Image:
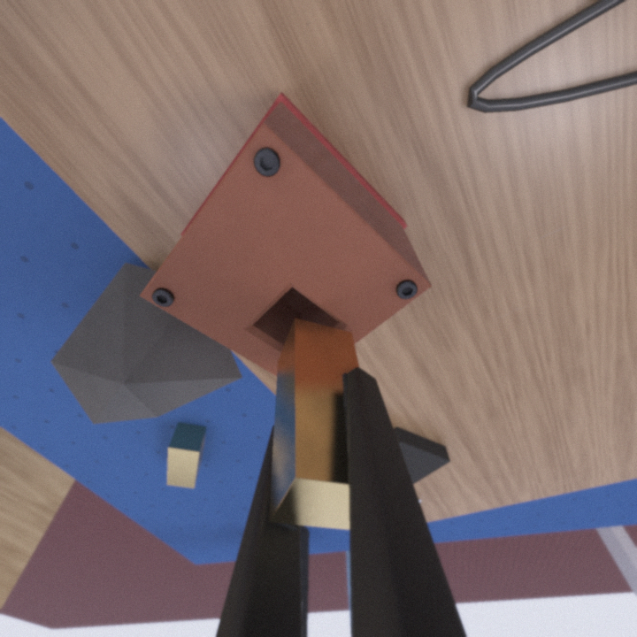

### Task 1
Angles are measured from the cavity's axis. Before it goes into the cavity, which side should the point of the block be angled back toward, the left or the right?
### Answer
It should be angled back toward the right.

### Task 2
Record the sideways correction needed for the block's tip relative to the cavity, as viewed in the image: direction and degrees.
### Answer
Right, 3.2°

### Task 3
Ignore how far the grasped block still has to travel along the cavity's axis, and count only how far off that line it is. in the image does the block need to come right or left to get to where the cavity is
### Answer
left

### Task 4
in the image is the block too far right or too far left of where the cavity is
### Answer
too far right

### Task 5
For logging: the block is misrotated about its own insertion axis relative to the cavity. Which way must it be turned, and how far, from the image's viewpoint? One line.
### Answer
clockwise 22.7 degrees

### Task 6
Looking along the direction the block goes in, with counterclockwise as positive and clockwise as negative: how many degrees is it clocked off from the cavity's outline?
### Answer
22.7°

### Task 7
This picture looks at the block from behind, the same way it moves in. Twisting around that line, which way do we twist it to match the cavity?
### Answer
Clockwise.

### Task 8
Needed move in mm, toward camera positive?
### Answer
6 mm

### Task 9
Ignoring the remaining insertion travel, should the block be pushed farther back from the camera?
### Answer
No.

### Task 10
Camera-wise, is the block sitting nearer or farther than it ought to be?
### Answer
farther

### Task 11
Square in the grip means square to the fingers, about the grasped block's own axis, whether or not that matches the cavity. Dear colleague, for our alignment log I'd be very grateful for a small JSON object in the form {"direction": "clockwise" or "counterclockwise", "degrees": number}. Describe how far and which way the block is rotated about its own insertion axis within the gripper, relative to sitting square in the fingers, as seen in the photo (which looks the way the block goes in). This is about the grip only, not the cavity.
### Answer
{"direction": "counterclockwise", "degrees": 22.7}
